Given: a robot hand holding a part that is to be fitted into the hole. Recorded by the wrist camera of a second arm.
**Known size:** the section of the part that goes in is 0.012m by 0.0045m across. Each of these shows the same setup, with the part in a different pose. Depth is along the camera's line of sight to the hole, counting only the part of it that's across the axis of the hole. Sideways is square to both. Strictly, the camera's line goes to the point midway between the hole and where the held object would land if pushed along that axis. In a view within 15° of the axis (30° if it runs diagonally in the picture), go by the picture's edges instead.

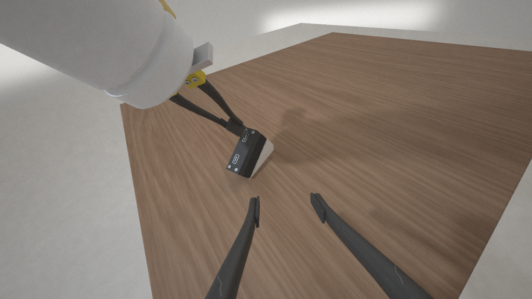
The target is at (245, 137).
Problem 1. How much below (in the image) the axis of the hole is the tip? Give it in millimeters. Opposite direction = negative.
-4.9

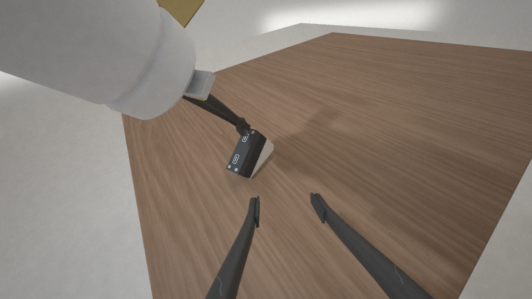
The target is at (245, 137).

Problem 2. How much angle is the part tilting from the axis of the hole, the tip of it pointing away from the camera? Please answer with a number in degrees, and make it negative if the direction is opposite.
18

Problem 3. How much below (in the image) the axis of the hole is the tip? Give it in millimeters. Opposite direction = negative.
-7.0

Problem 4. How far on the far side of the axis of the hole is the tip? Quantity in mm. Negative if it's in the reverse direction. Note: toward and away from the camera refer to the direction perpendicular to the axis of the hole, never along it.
-3.4

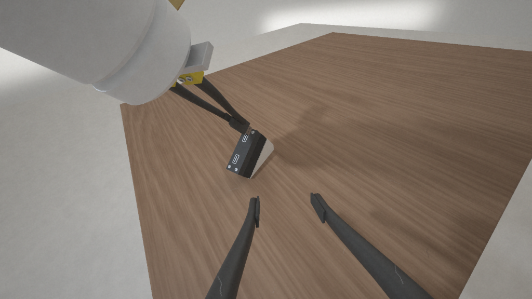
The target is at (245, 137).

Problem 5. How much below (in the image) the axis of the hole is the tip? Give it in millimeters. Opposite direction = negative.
-11.7

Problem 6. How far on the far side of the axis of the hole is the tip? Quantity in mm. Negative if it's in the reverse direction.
-9.9

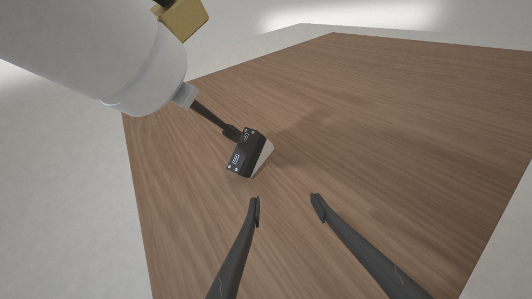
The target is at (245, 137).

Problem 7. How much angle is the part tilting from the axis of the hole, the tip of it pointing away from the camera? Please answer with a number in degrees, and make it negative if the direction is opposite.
0

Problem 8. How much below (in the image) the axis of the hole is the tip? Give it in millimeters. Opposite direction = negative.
6.2

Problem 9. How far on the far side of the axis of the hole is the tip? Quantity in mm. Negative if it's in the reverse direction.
1.7

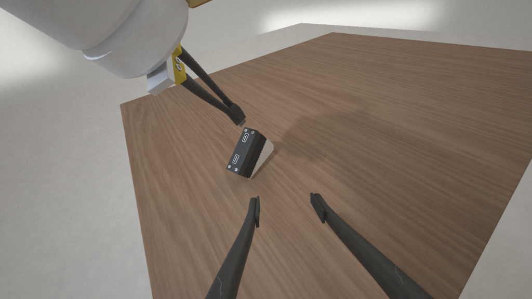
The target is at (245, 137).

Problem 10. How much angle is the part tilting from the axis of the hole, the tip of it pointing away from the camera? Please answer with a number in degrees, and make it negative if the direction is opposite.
10

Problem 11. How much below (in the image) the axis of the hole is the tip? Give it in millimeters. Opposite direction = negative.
-14.2

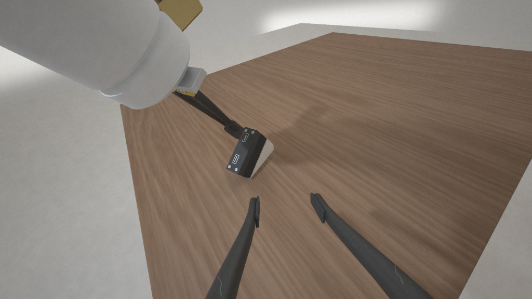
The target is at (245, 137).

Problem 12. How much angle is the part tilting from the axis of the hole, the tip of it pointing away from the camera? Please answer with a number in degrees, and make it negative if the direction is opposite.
0

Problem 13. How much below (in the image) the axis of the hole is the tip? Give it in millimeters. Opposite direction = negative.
0.0

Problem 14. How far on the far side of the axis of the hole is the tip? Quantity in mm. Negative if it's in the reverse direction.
0.0

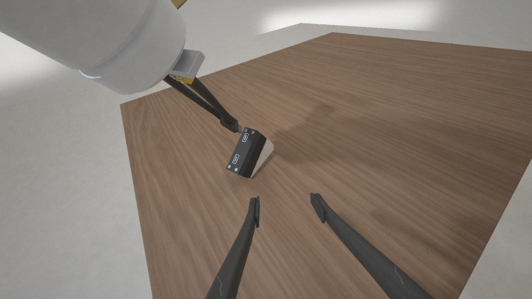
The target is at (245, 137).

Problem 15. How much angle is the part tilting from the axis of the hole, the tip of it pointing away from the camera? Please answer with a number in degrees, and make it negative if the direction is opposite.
0

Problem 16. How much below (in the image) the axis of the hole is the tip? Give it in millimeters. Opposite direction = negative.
-5.2

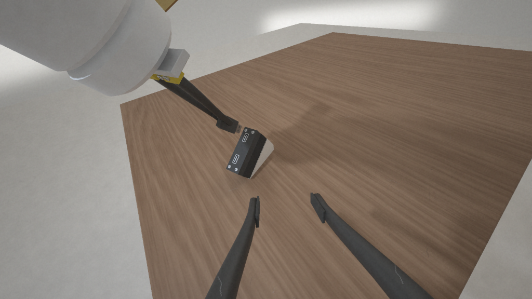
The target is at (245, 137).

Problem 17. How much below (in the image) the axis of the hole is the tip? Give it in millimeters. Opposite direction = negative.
-4.8
